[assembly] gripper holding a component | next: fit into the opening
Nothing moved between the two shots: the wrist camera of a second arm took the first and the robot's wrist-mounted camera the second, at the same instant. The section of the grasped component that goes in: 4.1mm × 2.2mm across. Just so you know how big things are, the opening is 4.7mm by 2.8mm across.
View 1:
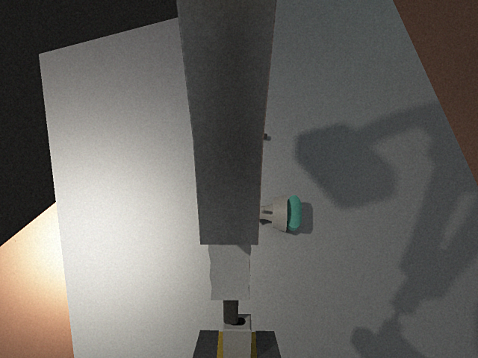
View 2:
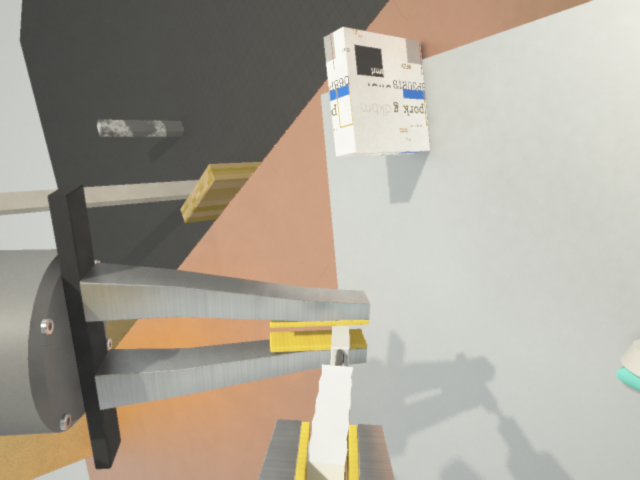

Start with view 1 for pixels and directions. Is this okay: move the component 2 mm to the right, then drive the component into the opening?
Not yet. Tilt the component's rear end 3° away from the viewer, pivoting on its tip. Then make that move, and push it straight in.
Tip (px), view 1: x=230, y=320
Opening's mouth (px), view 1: x=237, y=321
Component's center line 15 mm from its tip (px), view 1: x=230, y=282
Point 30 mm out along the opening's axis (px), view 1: x=237, y=233
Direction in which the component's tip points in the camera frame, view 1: [0.00, 0.86, 0.51]
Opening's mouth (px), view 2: x=339, y=358
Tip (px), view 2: x=339, y=354
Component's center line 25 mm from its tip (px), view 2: x=333, y=404
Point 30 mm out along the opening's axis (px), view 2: x=338, y=422
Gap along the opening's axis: 0 mm
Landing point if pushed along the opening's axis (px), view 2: x=339, y=353
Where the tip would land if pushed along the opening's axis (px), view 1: x=230, y=321
